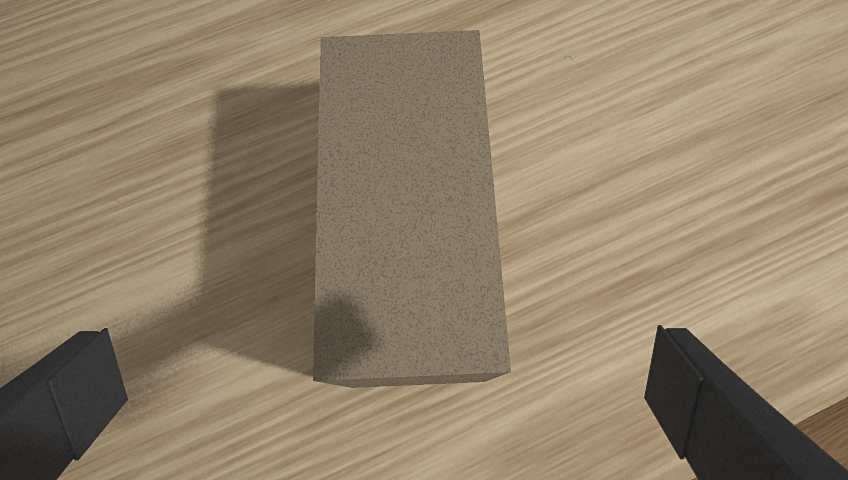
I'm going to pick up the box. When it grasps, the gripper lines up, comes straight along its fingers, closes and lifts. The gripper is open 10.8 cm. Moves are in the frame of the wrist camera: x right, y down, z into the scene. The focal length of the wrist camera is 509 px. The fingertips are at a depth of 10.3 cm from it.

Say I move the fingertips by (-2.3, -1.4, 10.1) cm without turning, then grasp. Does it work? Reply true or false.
false
